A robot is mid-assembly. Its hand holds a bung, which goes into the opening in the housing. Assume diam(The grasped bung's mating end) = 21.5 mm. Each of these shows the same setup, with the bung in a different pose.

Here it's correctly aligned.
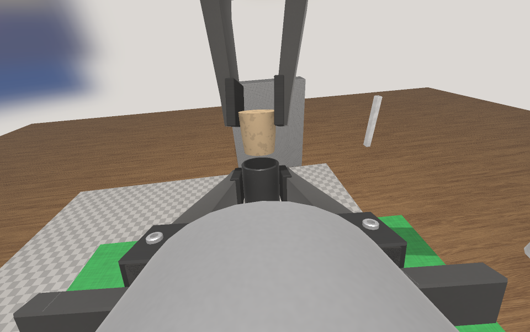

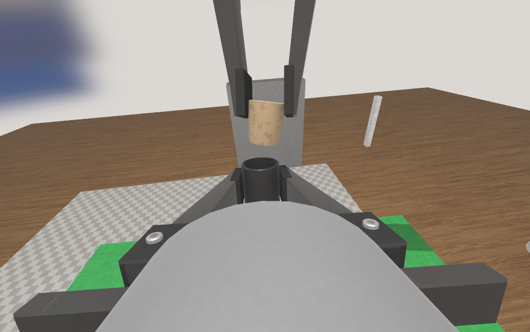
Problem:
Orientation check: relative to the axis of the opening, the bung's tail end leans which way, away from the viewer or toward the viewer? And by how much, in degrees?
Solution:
0°
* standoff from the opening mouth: 13 mm

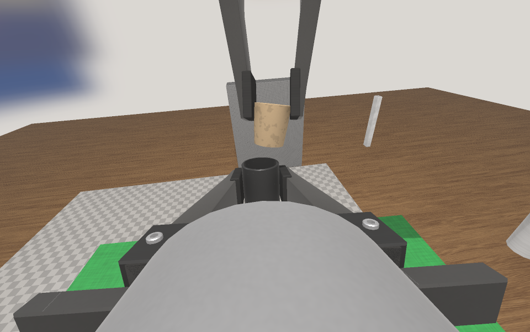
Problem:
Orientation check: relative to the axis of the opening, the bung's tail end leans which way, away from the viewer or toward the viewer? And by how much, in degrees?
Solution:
1° away
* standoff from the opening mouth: 12 mm

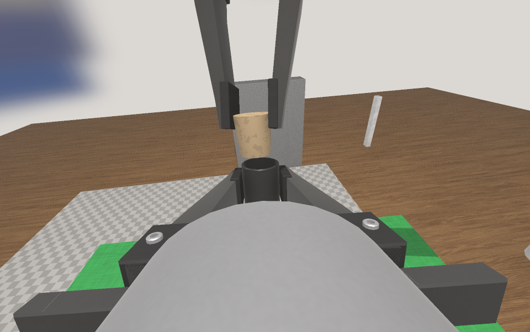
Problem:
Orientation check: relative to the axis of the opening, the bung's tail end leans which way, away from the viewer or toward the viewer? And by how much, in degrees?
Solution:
0°
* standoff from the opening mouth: 6 mm

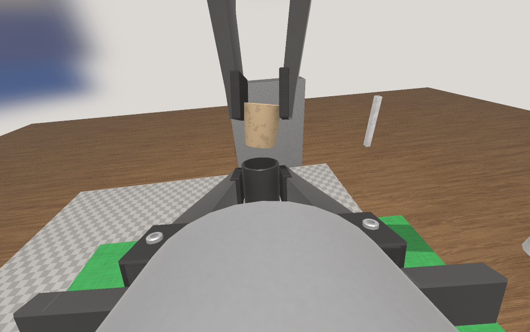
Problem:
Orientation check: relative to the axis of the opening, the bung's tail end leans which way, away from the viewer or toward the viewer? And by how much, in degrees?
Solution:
1° away
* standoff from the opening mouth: 12 mm

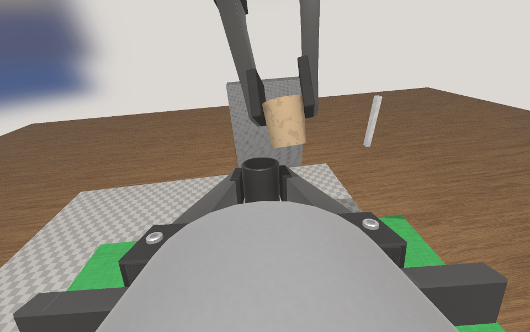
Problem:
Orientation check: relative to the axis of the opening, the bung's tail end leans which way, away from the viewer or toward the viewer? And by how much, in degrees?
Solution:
14° away
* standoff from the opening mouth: 14 mm

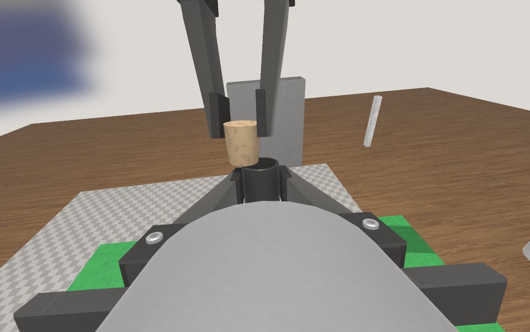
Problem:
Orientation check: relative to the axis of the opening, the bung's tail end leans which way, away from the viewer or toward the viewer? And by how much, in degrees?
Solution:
1° toward
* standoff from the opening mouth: 1 mm

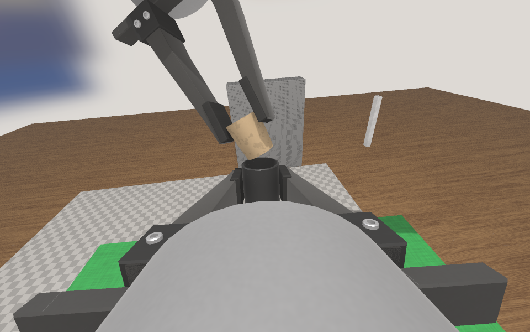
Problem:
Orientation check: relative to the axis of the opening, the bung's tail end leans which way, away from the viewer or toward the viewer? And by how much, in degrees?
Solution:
5° away
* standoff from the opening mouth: 6 mm
